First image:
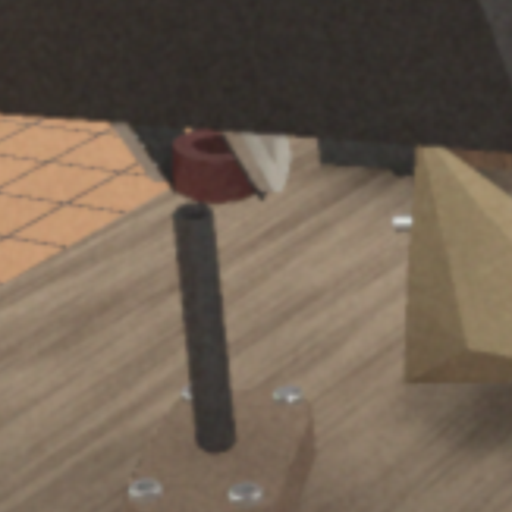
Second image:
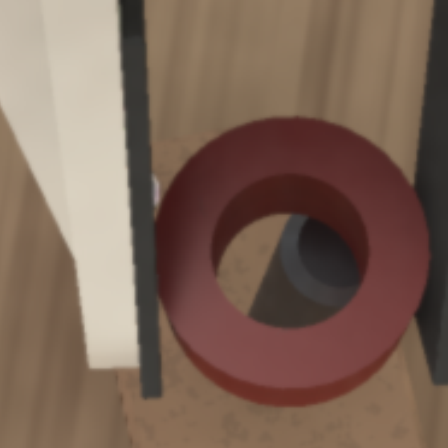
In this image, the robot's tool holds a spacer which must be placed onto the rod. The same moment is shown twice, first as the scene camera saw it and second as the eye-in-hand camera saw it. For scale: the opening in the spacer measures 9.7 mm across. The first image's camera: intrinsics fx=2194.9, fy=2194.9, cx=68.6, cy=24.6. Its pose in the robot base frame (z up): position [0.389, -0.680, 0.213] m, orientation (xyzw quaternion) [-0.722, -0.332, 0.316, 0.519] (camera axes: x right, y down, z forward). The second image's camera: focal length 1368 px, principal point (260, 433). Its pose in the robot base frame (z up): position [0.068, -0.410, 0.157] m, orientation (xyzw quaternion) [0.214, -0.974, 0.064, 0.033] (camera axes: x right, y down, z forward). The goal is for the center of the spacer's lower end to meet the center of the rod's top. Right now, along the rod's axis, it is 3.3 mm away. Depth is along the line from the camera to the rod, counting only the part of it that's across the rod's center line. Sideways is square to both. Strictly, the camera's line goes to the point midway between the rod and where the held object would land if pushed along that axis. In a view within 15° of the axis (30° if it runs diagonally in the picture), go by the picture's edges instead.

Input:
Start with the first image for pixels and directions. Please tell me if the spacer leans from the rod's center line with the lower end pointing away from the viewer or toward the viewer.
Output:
Away
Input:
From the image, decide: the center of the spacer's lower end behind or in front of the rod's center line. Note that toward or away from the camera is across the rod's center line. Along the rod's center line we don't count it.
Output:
Behind
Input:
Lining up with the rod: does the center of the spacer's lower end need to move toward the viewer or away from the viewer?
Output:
Toward
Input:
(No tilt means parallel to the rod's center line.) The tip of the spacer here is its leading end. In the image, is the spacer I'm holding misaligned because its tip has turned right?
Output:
No
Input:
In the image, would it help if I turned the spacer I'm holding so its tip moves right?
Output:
Yes
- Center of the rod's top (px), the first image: (192, 207)
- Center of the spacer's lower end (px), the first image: (217, 187)
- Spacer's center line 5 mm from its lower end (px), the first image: (217, 163)
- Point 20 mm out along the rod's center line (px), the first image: (182, 110)
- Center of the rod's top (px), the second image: (340, 245)
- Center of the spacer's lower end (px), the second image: (288, 283)
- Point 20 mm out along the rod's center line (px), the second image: (393, 157)
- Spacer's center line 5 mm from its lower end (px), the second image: (289, 265)
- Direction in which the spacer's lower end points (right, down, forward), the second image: [0.01, 0.12, 0.99]
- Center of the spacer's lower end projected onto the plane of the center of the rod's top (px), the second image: (283, 293)
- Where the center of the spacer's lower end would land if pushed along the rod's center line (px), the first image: (218, 202)
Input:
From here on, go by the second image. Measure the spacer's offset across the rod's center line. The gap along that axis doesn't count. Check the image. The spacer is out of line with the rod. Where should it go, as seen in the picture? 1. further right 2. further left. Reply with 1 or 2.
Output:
1
